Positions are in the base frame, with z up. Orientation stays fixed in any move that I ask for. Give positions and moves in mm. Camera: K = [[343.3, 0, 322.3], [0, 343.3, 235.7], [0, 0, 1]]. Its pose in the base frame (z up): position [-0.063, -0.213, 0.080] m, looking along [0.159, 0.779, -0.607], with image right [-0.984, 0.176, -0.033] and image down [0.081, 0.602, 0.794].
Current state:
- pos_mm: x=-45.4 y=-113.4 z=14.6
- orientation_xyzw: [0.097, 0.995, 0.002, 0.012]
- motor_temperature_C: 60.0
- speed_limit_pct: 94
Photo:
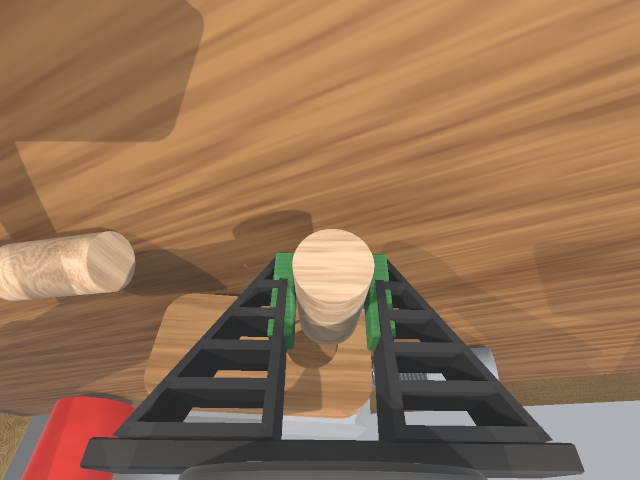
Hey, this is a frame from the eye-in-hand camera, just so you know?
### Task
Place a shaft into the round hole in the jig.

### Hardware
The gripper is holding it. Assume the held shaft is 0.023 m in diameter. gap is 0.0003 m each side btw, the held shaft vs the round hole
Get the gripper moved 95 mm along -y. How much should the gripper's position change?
x=0.0 y=-95.0 z=0.0

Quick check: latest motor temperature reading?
60.0 C
